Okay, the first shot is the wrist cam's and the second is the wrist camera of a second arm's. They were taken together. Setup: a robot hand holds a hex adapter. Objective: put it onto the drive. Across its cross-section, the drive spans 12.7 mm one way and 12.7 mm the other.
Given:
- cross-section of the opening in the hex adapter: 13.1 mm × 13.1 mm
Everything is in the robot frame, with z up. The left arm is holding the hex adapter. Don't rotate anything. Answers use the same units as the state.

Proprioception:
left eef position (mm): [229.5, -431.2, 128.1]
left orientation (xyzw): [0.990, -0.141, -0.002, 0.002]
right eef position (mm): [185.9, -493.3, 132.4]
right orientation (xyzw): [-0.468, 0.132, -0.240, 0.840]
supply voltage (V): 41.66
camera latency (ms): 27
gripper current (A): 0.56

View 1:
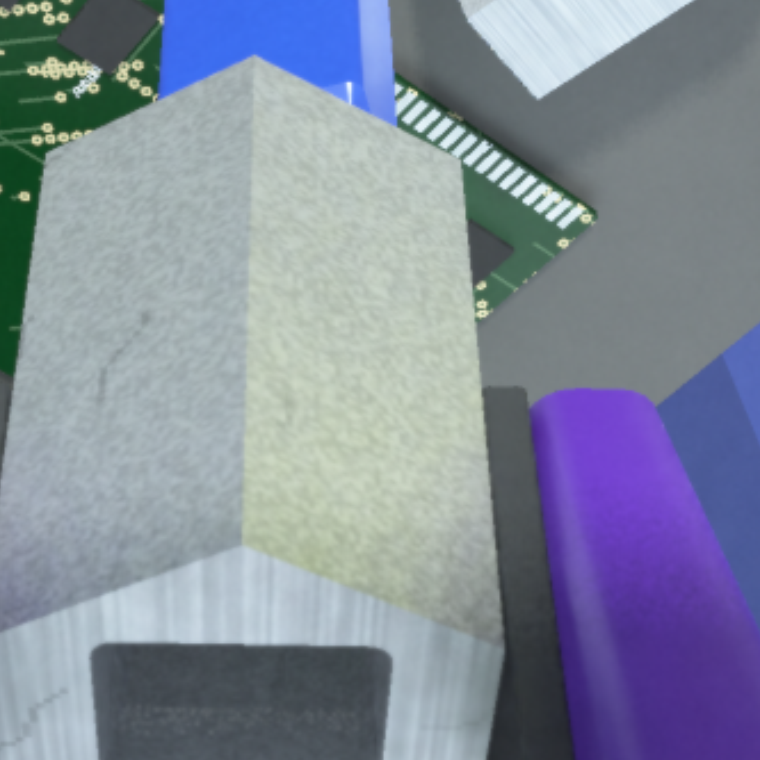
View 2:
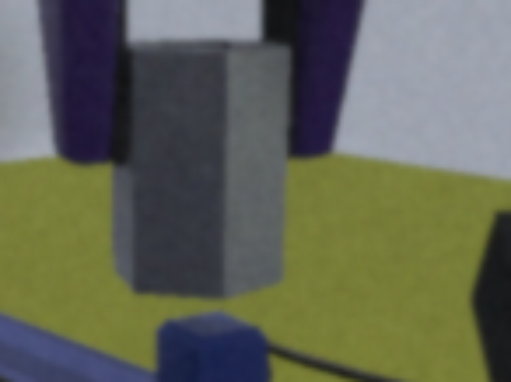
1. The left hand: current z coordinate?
128.1 mm

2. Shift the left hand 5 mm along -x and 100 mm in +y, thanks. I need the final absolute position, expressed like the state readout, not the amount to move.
[224.5, -331.2, 128.1]
